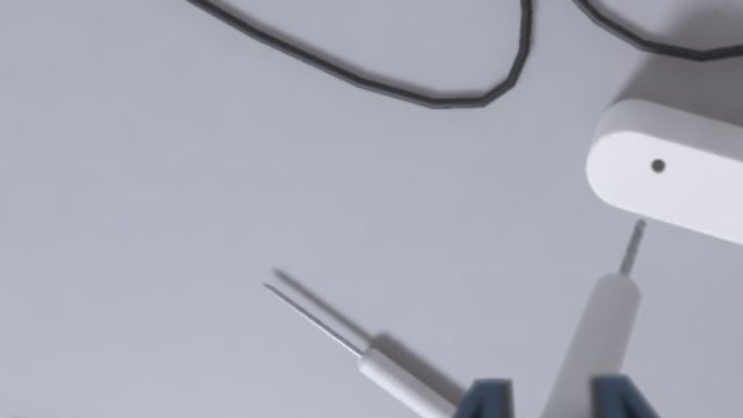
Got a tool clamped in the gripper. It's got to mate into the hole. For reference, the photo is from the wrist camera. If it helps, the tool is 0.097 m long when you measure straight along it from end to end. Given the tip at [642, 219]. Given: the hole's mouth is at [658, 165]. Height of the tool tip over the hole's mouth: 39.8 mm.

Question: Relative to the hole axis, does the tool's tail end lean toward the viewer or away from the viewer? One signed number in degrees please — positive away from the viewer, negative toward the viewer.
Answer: +0.4
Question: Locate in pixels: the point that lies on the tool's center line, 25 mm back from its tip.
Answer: [626, 266]
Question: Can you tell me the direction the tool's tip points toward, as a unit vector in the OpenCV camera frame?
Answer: [0.31, -0.21, 0.93]
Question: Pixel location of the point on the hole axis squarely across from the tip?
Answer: [653, 222]
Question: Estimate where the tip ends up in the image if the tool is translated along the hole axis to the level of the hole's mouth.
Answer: [649, 163]
